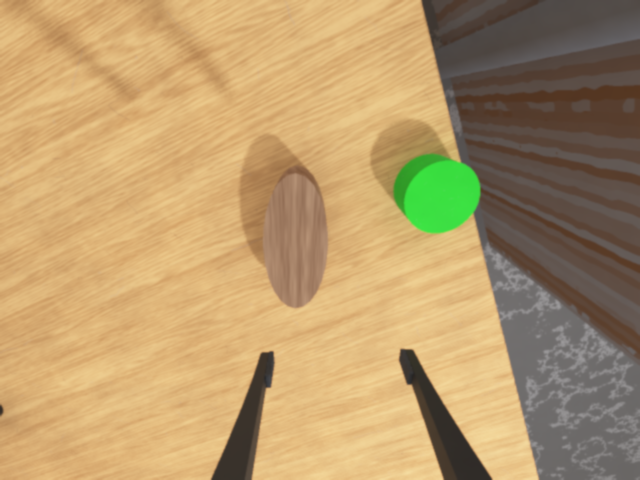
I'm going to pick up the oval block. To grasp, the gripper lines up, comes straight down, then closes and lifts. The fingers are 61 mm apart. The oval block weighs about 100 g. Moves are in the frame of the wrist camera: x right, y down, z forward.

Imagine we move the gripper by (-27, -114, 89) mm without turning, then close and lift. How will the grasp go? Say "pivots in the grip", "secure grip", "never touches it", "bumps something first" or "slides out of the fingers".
slides out of the fingers

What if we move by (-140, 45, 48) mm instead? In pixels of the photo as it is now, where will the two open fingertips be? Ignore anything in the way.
(70, 396) and (165, 394)

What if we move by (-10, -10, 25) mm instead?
(263, 322) and (369, 320)

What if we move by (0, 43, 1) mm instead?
(274, 443) and (398, 440)

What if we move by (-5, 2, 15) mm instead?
(269, 349) and (382, 347)
